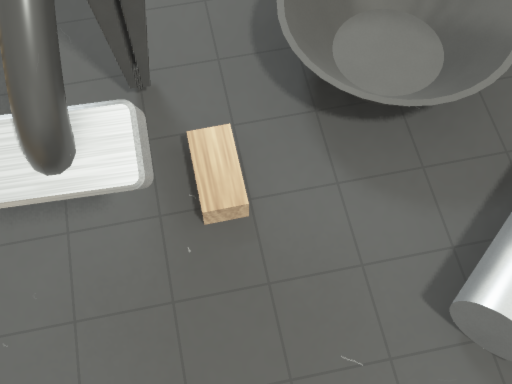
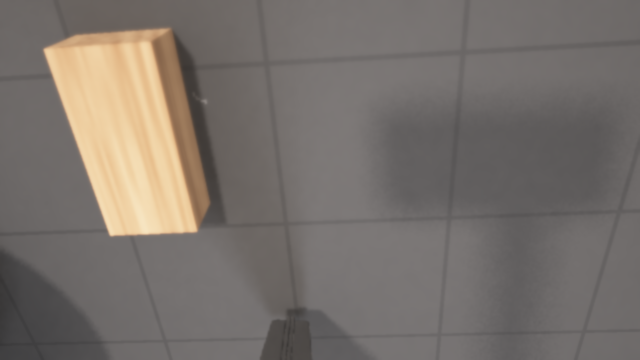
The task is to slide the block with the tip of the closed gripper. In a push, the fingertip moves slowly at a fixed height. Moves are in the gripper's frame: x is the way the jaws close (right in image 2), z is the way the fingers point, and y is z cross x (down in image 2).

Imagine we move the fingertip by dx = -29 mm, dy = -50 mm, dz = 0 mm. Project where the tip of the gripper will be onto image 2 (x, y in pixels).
(164, 182)

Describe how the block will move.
It slides along with almost no turn.

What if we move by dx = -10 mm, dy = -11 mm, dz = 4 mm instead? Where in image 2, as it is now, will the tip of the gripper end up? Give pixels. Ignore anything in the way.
(258, 298)
